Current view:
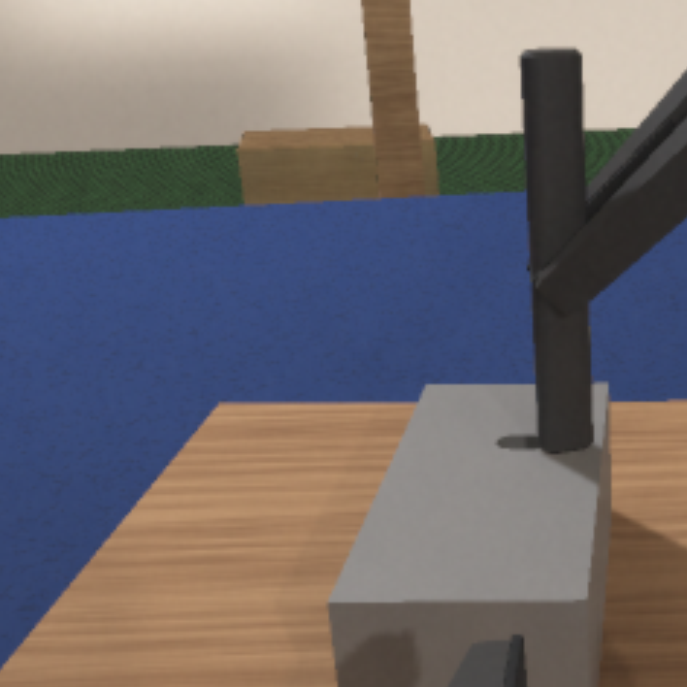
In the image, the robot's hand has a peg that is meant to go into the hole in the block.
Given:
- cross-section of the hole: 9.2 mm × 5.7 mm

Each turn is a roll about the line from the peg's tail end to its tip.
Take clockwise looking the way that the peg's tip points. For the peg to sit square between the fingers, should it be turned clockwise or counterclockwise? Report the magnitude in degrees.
clockwise, 12 degrees

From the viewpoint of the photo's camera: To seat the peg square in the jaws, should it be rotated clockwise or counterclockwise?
clockwise

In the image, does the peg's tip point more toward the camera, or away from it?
away

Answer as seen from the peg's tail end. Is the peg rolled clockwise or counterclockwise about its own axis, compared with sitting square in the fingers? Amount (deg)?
counterclockwise, 12 degrees
